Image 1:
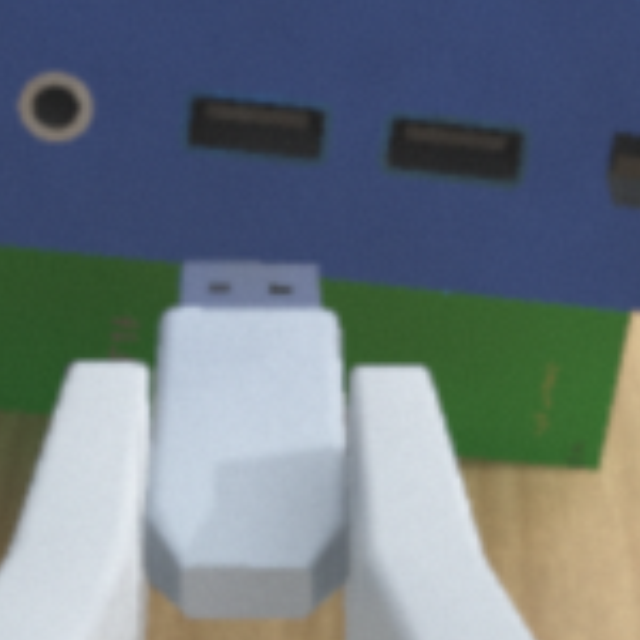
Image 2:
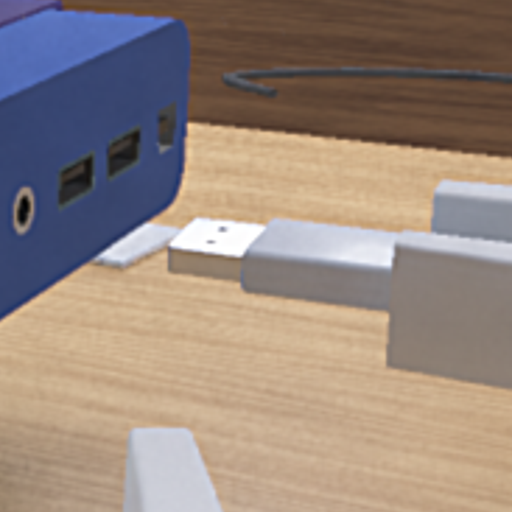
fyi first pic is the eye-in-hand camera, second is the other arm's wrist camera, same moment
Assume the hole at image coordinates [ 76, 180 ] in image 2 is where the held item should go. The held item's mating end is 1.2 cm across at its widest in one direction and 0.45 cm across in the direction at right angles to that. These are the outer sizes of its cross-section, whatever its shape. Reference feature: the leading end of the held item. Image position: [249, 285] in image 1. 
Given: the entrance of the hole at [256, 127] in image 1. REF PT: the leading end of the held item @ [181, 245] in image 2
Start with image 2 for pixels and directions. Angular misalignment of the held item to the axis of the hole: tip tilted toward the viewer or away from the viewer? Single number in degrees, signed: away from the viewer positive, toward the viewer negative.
0
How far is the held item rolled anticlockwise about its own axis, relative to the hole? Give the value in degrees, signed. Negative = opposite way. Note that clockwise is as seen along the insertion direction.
6
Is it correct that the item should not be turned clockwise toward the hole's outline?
No
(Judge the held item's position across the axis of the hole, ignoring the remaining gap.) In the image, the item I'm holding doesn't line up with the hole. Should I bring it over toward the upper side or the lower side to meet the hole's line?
upper
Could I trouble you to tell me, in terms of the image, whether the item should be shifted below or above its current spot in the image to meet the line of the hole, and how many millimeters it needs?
Above, 7.9 mm
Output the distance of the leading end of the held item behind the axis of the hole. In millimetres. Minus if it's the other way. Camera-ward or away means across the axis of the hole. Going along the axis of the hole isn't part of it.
2.8
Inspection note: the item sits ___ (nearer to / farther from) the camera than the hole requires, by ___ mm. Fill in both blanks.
Farther from, 2.8 mm
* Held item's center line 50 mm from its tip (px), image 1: [246, 583]
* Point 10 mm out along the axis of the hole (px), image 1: [255, 166]
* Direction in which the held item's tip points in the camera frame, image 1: [0.02, -0.50, 0.87]
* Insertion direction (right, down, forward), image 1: [0.02, -0.50, 0.87]
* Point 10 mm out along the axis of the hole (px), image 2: [136, 186]
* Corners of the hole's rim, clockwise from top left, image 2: [59, 172], [93, 153], [92, 186], [58, 206]
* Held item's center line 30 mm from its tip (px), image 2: [374, 270]
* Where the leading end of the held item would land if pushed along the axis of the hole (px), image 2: [76, 231]
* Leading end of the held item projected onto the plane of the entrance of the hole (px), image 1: [250, 209]
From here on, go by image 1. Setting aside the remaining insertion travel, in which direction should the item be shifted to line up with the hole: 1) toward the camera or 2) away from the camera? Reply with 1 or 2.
1
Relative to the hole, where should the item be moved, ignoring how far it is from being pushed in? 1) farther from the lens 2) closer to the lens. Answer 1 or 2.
2
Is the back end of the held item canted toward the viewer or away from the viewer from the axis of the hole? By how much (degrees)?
0°
